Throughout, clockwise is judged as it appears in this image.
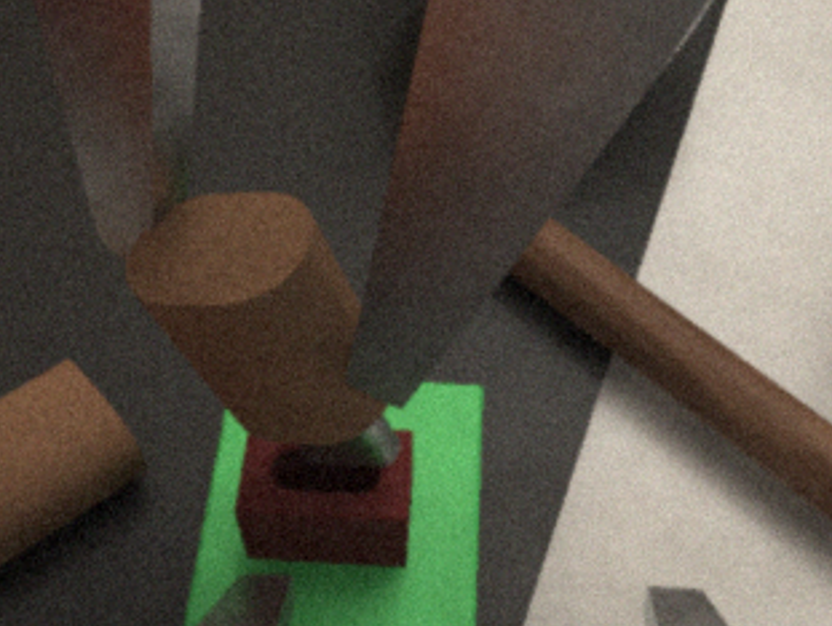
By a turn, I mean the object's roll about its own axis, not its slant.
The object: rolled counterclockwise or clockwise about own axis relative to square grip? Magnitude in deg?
17 deg counterclockwise
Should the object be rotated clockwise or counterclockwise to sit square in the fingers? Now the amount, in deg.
17 deg clockwise
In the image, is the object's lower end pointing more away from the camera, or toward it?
away
